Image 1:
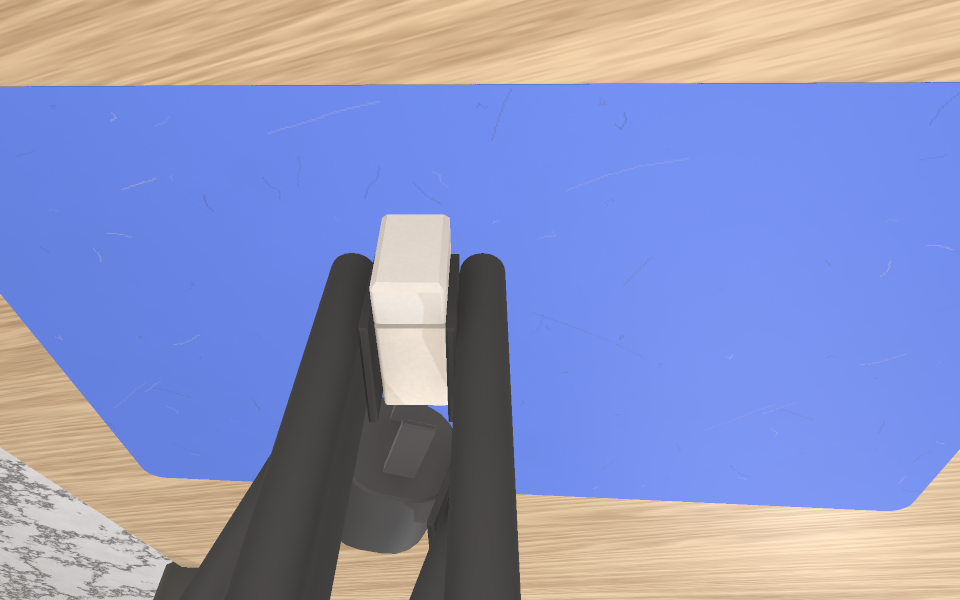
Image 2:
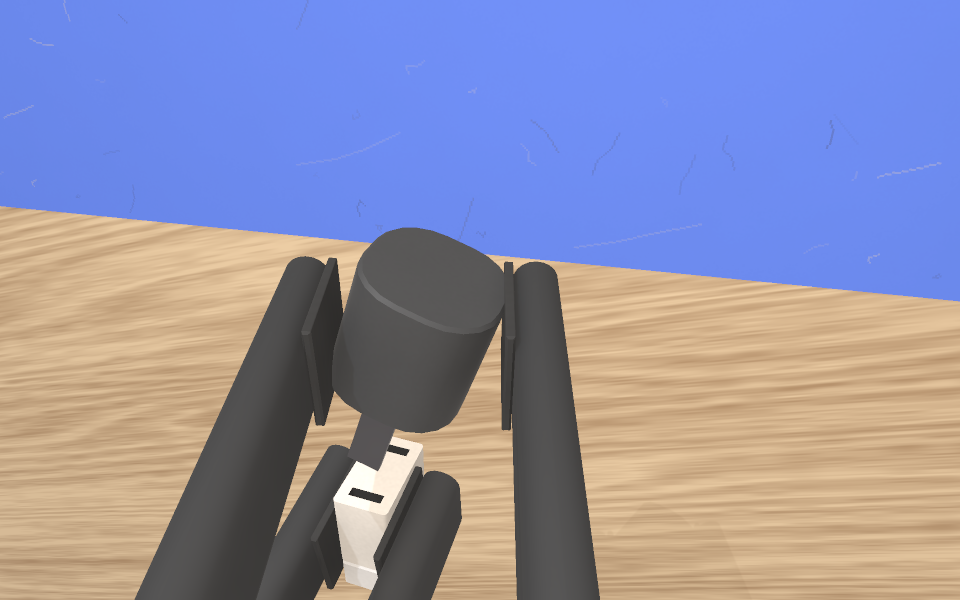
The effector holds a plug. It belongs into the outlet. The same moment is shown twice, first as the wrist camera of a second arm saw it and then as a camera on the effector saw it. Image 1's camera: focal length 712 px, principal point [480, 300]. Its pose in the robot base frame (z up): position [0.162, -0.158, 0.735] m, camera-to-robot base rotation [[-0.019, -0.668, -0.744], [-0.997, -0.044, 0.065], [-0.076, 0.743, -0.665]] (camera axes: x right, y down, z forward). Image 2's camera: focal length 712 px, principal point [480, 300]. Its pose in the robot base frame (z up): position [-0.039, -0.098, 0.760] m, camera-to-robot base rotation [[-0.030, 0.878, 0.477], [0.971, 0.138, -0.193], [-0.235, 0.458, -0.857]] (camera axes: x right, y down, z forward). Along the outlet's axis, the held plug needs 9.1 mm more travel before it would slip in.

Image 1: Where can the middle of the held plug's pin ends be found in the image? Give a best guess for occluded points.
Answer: [422, 396]

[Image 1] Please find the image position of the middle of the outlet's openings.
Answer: [421, 363]

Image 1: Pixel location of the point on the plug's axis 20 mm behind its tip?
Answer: [398, 453]

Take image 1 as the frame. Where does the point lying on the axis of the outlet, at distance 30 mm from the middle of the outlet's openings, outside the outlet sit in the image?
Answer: [428, 461]

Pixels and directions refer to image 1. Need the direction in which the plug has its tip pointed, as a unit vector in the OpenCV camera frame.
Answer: [0.30, -0.68, -0.67]

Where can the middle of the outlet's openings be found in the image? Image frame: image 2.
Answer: [380, 471]

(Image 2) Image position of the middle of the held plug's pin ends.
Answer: [377, 439]

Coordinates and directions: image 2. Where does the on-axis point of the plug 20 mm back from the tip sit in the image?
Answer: [404, 366]

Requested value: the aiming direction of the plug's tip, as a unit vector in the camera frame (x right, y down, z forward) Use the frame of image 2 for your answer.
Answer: [-0.32, 0.75, 0.58]

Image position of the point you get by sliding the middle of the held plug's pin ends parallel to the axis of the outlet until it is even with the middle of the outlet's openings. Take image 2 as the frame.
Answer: [380, 471]

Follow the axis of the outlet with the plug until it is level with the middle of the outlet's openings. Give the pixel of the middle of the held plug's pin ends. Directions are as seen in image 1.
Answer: [420, 364]

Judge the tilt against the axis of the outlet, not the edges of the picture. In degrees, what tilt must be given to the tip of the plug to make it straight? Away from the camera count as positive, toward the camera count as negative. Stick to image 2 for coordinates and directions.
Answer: -6.4°

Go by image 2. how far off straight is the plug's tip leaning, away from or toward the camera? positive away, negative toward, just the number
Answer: +6.4°

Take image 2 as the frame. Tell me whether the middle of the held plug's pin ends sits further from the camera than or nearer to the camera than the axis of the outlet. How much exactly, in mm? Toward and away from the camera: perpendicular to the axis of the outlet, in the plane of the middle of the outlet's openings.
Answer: 0.1 mm nearer

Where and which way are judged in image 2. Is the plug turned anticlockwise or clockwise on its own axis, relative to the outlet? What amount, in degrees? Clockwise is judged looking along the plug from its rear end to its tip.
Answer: 0.8 deg anticlockwise

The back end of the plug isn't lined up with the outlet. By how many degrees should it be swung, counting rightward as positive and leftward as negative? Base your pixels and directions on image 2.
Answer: -16.7°

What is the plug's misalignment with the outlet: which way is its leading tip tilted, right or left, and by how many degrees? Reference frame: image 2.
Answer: Left, 16.7 degrees

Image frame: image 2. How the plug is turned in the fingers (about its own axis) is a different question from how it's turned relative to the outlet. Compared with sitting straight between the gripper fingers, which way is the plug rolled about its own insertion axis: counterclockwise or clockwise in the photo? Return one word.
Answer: clockwise

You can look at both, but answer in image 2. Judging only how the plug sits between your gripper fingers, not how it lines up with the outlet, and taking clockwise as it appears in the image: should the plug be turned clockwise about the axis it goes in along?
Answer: No

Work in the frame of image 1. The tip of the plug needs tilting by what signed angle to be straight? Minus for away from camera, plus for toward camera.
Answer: -4.9°

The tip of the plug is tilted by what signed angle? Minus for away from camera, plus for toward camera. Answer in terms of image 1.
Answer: +4.9°
